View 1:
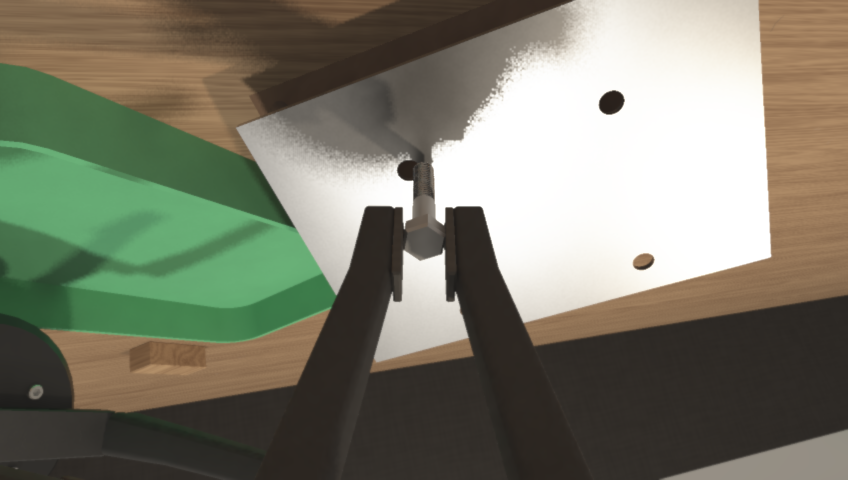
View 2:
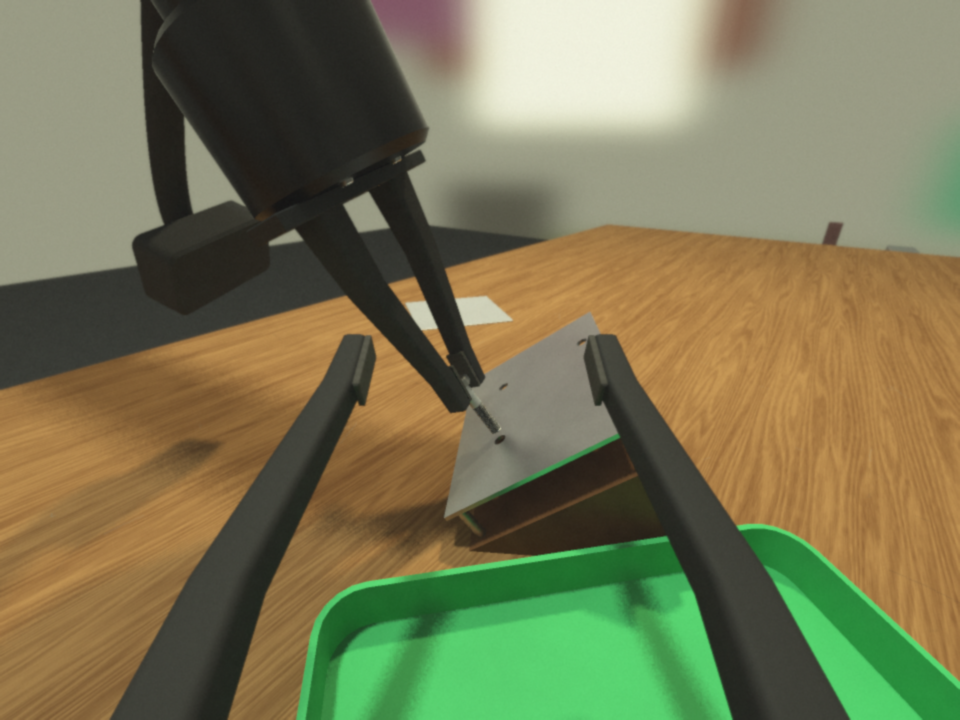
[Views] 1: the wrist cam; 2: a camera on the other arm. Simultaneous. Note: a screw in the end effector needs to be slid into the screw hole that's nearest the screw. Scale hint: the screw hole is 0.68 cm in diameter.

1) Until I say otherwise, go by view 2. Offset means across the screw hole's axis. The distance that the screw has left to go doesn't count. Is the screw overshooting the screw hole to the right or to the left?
right
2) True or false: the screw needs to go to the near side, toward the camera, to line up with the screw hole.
True
